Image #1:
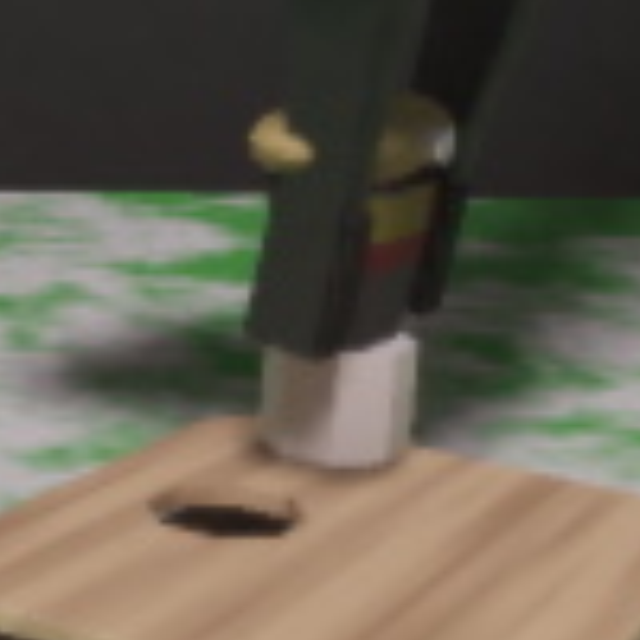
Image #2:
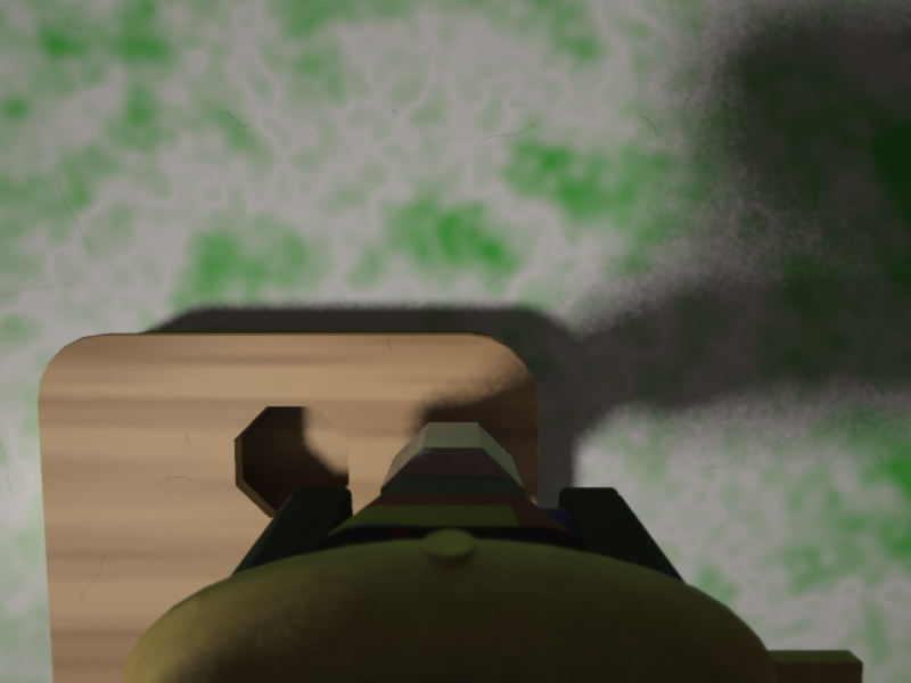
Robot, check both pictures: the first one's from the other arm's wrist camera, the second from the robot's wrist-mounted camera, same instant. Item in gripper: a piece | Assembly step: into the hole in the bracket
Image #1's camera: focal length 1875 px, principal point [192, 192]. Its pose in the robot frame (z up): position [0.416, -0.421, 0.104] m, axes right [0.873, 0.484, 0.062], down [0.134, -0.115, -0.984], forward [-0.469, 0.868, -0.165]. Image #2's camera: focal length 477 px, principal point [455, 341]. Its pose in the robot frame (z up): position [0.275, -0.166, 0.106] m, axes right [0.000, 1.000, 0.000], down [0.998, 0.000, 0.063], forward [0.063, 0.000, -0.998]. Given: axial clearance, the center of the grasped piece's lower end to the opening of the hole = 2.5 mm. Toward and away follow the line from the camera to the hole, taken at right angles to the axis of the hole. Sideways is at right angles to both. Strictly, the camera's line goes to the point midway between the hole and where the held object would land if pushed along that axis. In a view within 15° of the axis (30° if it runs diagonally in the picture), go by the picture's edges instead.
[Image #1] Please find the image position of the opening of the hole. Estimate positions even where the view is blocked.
[227, 510]
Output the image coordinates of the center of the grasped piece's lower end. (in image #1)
[333, 445]
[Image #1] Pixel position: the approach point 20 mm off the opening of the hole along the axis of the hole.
[236, 371]
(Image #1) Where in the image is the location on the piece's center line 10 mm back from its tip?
[338, 382]
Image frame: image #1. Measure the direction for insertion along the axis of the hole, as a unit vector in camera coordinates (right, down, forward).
[-0.06, 0.98, 0.16]
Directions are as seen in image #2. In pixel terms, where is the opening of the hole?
[291, 462]
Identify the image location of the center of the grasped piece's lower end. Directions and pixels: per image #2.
[452, 477]
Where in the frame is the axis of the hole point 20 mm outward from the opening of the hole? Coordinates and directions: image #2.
[245, 505]
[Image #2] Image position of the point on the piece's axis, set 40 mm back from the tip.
[450, 616]
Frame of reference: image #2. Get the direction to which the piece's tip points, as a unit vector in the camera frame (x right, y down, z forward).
[0.00, -0.06, 1.00]
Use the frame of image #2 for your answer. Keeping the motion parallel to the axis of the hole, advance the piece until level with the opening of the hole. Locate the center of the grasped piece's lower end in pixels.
[453, 473]
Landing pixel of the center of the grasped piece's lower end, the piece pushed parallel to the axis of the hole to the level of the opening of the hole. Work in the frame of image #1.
[332, 461]
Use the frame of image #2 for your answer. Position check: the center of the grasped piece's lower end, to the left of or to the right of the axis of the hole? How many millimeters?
right, 27.9 mm
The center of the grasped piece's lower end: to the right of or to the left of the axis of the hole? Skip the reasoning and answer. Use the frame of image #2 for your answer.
right
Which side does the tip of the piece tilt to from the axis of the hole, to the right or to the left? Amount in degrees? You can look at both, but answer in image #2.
0 deg
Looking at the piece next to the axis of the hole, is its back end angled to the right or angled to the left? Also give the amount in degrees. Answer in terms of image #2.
0 deg
